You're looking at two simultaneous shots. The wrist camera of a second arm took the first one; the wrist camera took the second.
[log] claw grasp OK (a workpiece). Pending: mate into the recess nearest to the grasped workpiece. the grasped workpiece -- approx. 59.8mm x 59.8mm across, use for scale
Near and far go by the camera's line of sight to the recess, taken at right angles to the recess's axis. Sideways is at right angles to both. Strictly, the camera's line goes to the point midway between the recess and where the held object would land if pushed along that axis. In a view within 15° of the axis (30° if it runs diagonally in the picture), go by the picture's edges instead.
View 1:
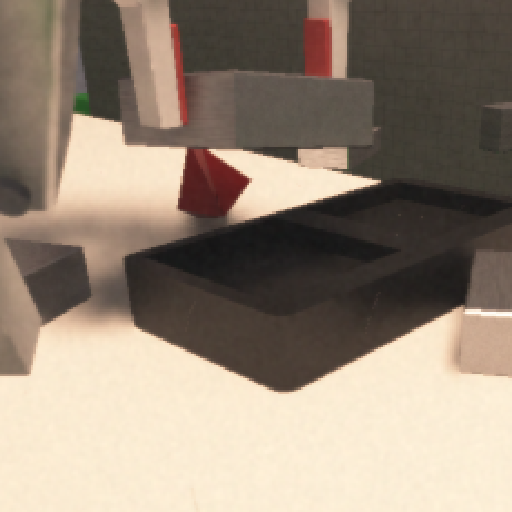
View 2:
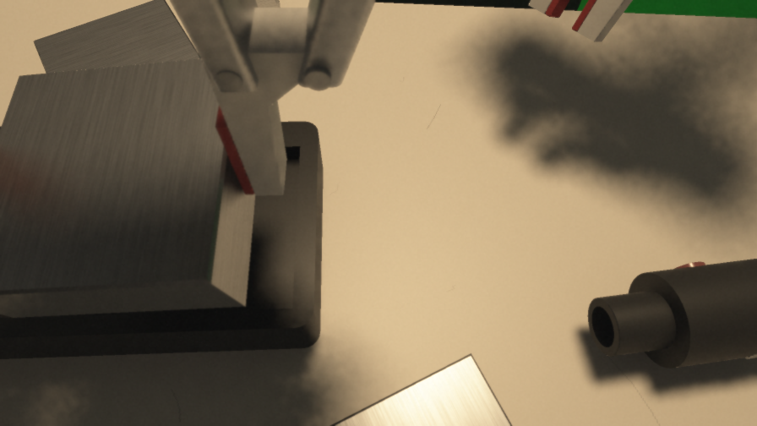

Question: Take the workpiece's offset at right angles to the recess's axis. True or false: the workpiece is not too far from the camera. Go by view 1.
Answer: False

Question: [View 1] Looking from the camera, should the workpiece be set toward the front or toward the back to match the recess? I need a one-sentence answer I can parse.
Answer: It should be set toward the front.

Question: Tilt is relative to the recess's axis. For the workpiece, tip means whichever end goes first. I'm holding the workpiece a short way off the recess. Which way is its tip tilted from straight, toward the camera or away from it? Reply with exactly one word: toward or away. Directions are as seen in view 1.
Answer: toward

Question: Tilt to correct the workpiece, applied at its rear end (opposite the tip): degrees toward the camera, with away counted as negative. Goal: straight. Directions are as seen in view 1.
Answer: 9°

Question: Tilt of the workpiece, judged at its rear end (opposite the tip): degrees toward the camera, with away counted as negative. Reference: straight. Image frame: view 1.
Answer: -9°

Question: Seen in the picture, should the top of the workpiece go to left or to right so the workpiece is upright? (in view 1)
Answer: left

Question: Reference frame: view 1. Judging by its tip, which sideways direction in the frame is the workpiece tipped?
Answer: Left

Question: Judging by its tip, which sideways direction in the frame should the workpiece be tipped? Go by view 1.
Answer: Right

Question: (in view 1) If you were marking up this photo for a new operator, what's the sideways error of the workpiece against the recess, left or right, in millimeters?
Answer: Left, 6 mm
